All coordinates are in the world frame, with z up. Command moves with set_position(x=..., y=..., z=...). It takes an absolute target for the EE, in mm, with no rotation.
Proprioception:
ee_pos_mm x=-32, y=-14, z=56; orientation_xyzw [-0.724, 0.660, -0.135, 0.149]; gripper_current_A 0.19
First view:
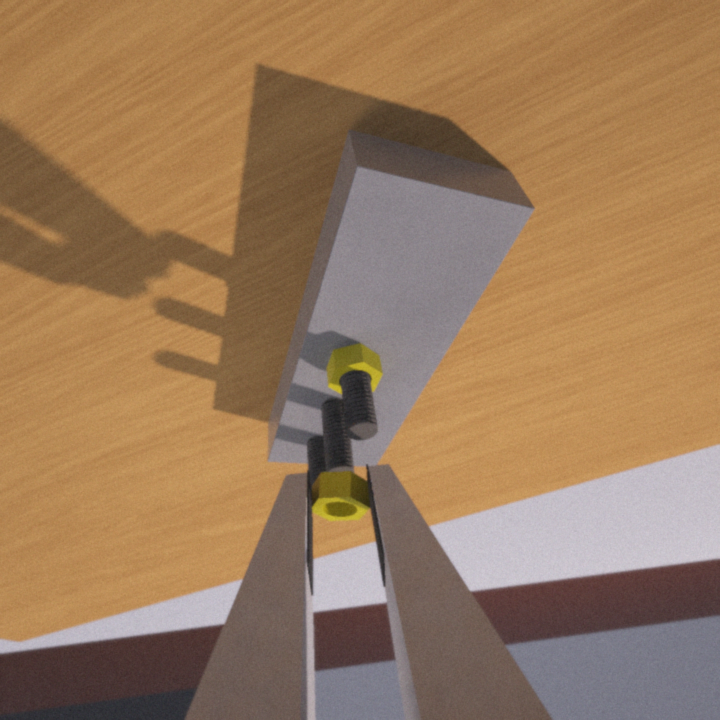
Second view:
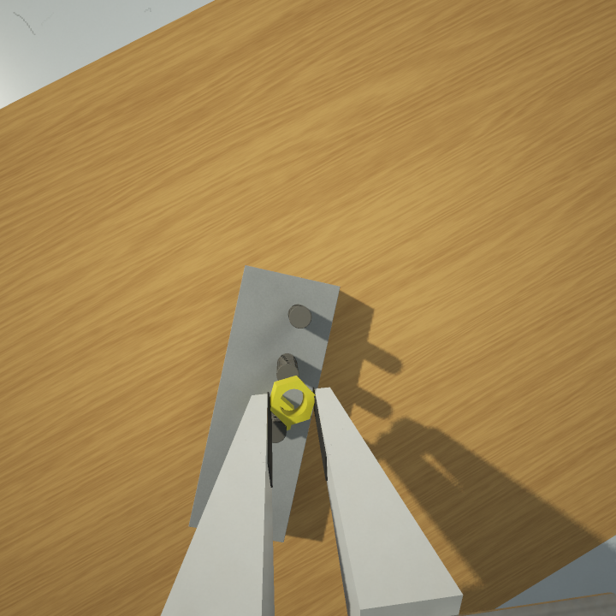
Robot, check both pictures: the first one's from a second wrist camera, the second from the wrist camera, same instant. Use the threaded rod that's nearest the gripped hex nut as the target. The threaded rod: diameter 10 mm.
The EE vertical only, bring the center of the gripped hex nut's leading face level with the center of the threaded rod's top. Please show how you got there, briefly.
Now at x=-32, y=-14, z=56
Move by x=0, y=0, z=-7
x: -32 + 0 = -32
y: -14 + 0 = -14
z: 56 - 7 = 49
So: set_position(x=-32, y=-14, z=49)
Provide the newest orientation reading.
[-0.724, 0.660, -0.135, 0.149]
